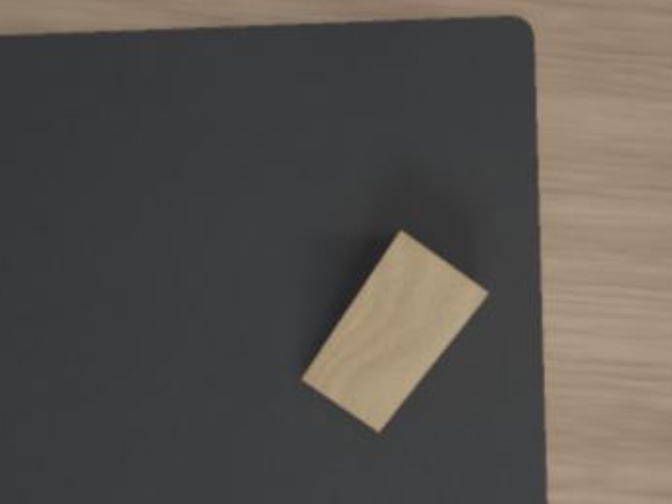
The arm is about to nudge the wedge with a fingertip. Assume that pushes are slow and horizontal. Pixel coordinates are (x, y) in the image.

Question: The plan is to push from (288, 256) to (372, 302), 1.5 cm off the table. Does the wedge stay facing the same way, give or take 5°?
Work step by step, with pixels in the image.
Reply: In the image, it goes mostly right.
The center of mass is at (403, 317).
The push's line passes through the center of mass.
Pushing right, through the center of mass, slides it with almost no turn.
Answer: Yes.
